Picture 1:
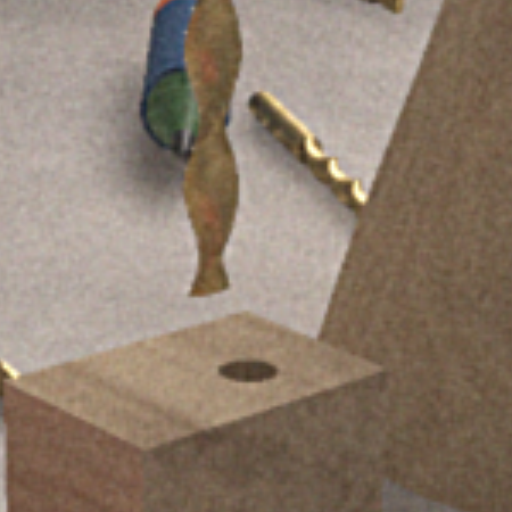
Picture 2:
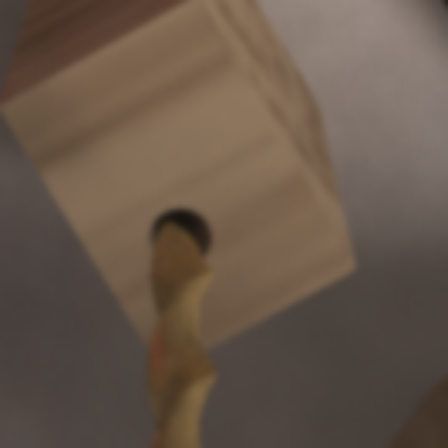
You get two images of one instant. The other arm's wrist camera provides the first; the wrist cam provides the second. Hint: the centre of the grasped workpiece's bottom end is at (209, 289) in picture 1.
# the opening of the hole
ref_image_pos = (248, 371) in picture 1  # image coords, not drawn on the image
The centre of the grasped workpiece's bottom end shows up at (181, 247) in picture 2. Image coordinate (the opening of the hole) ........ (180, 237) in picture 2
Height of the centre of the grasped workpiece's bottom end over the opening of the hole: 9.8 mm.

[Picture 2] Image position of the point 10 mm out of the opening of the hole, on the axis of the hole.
(180, 290)
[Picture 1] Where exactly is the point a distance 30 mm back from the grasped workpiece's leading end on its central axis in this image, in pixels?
(213, 18)
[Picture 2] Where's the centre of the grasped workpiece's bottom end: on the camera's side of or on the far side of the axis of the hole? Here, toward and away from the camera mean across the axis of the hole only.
camera's side
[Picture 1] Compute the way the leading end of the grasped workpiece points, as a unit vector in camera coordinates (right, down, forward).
[-0.05, 0.93, 0.37]
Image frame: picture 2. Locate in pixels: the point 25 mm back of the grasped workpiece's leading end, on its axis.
(181, 409)
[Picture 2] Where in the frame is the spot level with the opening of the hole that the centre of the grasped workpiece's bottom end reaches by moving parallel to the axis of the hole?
(181, 198)
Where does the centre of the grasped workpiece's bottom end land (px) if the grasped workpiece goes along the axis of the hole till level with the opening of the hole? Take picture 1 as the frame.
(208, 372)
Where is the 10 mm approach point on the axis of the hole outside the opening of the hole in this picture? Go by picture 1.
(250, 286)
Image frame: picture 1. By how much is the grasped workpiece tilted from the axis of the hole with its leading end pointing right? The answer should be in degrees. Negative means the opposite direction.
0
